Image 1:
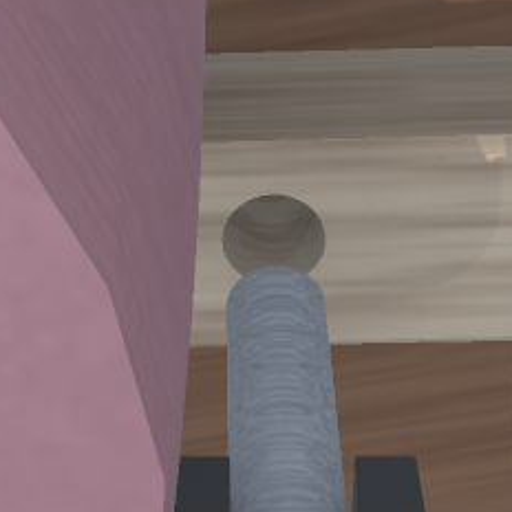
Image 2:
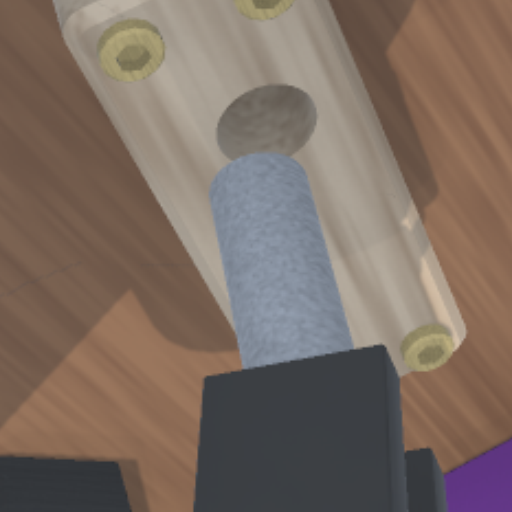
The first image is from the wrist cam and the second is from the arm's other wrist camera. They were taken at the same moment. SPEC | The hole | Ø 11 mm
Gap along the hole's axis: 7.9 mm
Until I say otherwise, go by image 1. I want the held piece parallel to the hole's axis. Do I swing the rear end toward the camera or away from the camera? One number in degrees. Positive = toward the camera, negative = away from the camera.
6
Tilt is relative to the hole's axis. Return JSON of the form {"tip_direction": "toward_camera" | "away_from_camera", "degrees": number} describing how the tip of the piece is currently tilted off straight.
{"tip_direction": "toward_camera", "degrees": 6}
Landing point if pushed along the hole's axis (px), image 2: (238,139)
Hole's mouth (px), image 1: (273,240)
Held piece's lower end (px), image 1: (275,306)
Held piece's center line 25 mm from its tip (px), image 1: (286,484)
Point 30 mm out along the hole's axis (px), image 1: (281,408)
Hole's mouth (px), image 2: (267,126)
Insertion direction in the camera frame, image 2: [-0.26, -0.55, 0.79]
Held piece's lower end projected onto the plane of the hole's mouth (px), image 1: (274,267)
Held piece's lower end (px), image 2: (258,188)
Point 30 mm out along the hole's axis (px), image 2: (359,338)
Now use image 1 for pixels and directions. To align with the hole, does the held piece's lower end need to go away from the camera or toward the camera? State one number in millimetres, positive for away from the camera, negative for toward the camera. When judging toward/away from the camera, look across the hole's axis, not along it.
-3.3
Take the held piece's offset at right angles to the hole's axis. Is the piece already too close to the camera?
No
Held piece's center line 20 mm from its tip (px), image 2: (296,347)
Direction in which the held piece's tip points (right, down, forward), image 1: [0.00, -0.48, 0.88]
